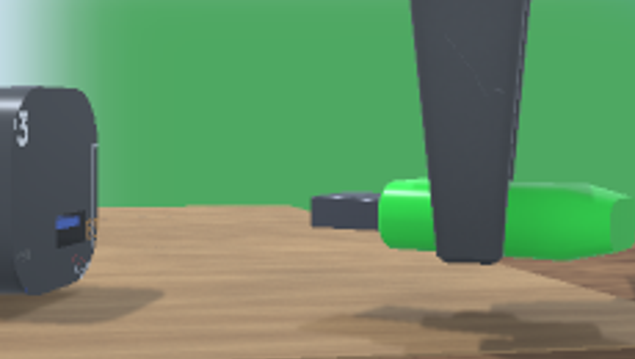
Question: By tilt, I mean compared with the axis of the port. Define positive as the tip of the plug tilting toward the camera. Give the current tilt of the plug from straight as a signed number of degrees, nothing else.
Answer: -19.3
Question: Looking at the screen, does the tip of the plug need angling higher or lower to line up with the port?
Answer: Lower
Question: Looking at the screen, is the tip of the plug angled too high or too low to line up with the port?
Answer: Too high
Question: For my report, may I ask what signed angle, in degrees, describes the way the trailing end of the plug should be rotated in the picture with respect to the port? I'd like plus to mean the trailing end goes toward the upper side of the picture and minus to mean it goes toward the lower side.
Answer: +1.7°
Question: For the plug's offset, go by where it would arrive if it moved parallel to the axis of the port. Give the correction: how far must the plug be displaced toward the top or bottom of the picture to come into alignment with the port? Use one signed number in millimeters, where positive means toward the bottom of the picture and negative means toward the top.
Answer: +4 mm
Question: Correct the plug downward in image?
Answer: Yes
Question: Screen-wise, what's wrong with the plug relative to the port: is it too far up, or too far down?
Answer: It's too far up on the screen.
